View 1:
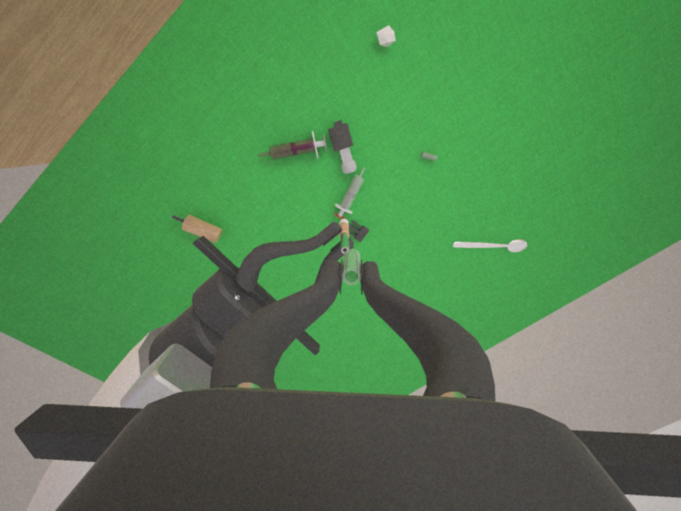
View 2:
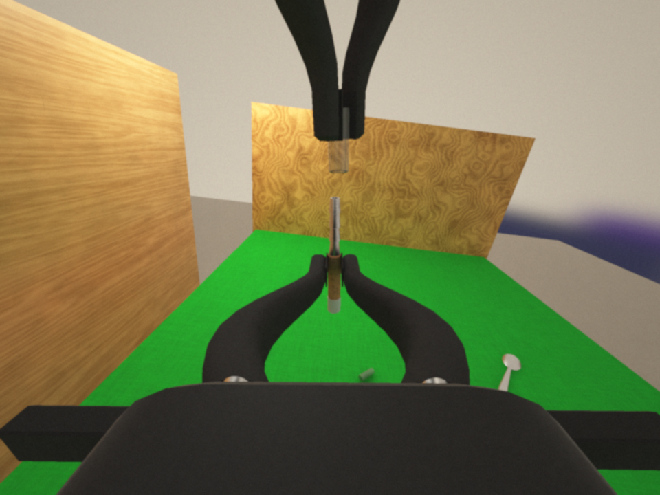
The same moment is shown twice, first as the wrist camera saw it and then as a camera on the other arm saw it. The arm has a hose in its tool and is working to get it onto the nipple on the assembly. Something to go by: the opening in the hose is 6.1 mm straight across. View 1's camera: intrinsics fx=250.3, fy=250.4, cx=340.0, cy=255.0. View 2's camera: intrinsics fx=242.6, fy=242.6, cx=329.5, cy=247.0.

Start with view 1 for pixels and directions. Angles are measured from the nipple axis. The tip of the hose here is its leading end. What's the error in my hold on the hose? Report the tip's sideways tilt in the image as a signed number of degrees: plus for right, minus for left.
3°
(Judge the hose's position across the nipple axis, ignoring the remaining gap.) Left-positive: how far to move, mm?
4 mm
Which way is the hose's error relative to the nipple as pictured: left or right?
Right
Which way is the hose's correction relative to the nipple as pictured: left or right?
Left
